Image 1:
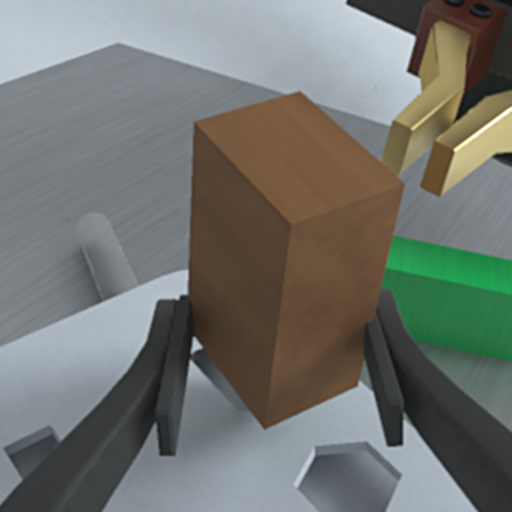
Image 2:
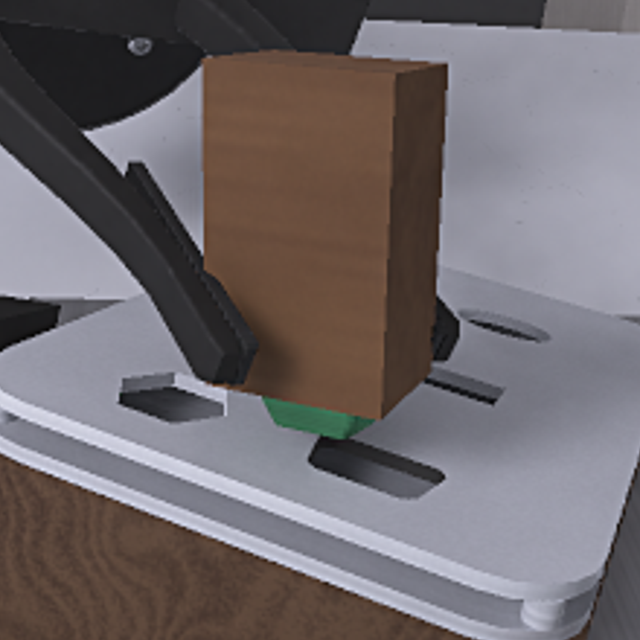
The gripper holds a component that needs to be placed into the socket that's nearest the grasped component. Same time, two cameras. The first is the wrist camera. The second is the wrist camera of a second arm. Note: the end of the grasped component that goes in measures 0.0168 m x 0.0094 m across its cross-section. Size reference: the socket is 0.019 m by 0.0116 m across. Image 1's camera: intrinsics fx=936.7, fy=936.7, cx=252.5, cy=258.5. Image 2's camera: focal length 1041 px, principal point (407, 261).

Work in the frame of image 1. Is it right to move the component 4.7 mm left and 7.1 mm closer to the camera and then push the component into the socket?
Not yet. That move goes the wrong way. Swing the component's back end 6.7° left and 6.0° farther from the camera, pivoting on its leading end. Roll it 2.2° counterclockwise, as seen from its back end. Move the component 4.7 mm left and 7.1 mm farther from the camera. Then slide it straight in.
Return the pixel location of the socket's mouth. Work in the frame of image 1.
(239, 370)
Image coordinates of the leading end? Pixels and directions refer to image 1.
(267, 380)
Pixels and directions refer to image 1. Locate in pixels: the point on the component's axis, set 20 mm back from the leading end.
(277, 299)
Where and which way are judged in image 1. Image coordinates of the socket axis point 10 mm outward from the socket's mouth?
(236, 329)
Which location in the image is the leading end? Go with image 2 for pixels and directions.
(320, 422)
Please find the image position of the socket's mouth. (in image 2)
(372, 466)
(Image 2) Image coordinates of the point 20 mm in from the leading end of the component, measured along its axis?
(323, 283)
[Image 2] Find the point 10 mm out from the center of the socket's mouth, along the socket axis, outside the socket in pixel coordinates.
(386, 400)
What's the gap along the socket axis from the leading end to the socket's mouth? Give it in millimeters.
3.9 mm
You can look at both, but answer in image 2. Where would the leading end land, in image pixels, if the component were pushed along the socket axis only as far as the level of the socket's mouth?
(315, 447)
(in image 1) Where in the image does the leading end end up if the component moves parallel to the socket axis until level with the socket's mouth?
(267, 396)
